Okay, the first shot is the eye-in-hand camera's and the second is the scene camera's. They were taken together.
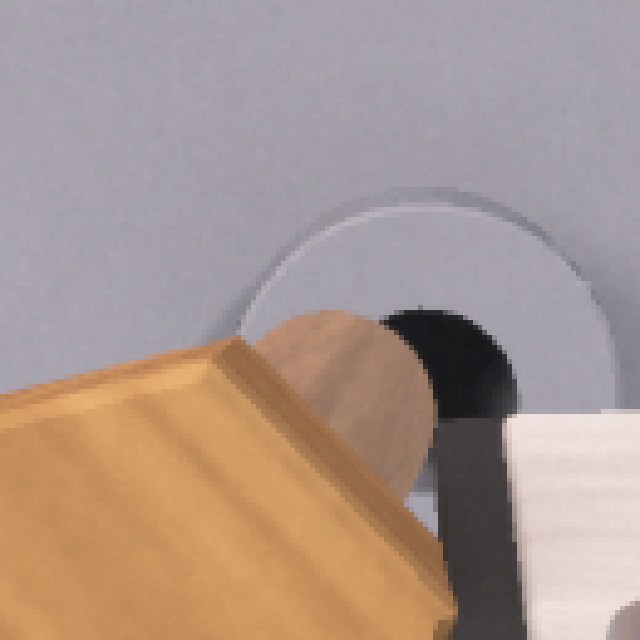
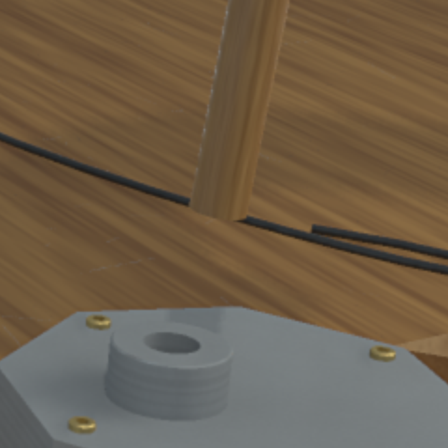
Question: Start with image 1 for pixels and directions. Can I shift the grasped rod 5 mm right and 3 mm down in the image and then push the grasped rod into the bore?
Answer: No. Tilt the grasped rod's back end 4° right and 2° down in the image, pivoting on its tip. Then make that move, and guide it straight in.
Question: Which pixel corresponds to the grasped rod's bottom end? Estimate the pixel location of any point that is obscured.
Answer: x=331, y=414
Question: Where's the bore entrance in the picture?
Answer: x=424, y=402
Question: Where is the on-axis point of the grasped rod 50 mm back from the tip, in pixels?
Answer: x=224, y=554
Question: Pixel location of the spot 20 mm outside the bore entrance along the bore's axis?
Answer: x=430, y=454
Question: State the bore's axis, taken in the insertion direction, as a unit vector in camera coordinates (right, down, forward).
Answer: [-0.01, -0.11, 0.99]
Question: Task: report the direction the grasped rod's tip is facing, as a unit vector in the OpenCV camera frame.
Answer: [0.07, -0.08, 0.99]
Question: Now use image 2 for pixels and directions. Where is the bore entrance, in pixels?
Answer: x=171, y=342
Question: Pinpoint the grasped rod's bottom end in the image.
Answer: x=217, y=210
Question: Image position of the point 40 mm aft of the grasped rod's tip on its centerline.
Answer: x=258, y=3
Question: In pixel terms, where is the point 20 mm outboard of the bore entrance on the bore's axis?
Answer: x=182, y=244
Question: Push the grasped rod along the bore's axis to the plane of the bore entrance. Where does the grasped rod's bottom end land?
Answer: x=202, y=343
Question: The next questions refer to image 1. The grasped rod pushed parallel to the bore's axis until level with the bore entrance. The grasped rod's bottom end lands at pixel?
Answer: x=335, y=348
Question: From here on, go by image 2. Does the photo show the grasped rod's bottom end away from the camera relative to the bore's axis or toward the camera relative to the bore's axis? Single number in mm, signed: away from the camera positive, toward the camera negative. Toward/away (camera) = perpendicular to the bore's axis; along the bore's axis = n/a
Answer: 2
